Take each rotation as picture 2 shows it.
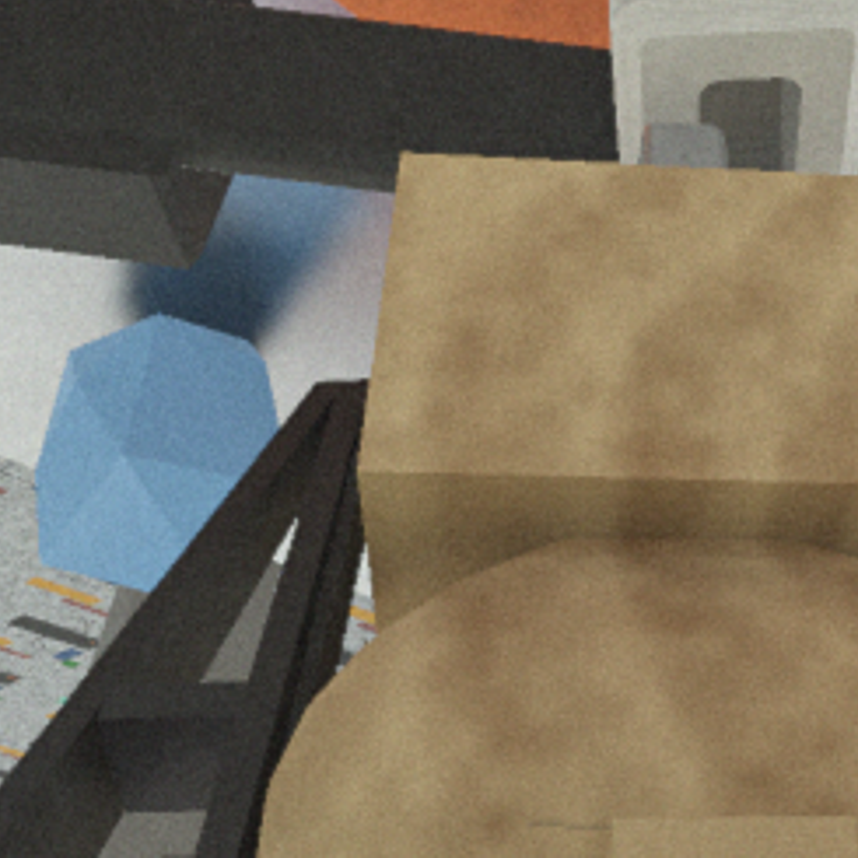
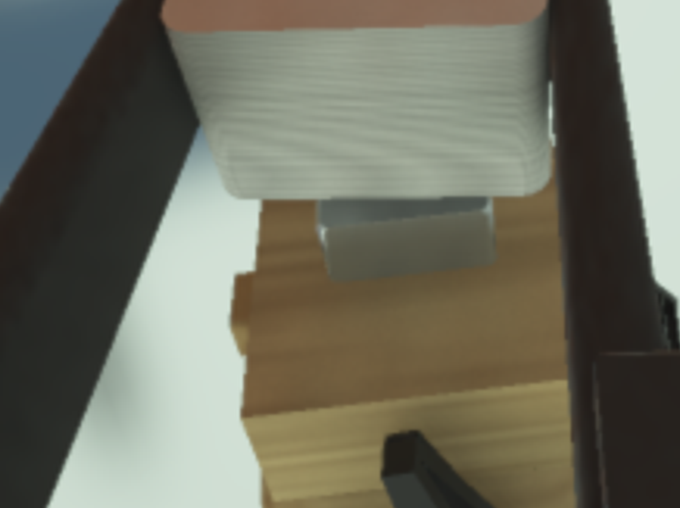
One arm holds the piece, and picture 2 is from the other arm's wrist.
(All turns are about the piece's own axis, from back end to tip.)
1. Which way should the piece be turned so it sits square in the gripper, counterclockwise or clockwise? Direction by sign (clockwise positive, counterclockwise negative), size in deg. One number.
7

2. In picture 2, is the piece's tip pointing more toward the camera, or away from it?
Toward

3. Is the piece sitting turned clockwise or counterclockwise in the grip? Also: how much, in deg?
Counterclockwise, 7 degrees
